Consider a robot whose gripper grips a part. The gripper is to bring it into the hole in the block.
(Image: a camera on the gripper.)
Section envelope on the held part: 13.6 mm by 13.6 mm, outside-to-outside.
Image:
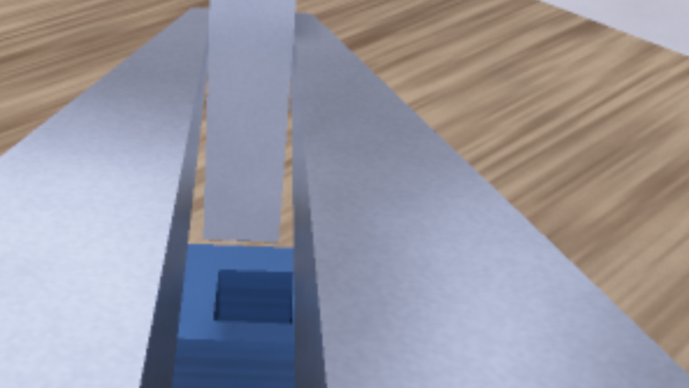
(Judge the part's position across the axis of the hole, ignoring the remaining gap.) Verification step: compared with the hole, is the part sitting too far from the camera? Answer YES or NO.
NO
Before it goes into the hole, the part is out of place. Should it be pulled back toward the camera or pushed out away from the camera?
Pushed out
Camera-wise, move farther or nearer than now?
Farther
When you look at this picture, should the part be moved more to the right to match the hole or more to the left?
right
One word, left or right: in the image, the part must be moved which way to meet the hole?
right
